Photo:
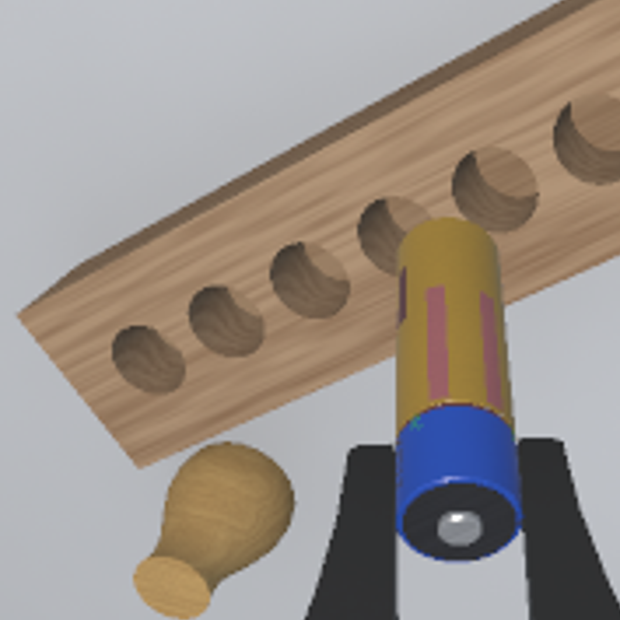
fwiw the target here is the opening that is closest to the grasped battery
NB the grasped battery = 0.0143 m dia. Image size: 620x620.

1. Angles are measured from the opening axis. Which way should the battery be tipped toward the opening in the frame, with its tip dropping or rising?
dropping
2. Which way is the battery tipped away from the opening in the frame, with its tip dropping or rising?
rising
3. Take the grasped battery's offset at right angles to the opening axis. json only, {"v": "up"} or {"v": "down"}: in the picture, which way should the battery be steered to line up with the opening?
{"v": "down"}
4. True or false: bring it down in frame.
True
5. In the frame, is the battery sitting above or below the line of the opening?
Above
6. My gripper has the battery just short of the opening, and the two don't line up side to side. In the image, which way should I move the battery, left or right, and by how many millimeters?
Left, 1.3 mm
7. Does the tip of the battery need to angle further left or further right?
Further right
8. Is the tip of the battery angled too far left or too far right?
Too far left
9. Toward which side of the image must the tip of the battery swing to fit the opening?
Right
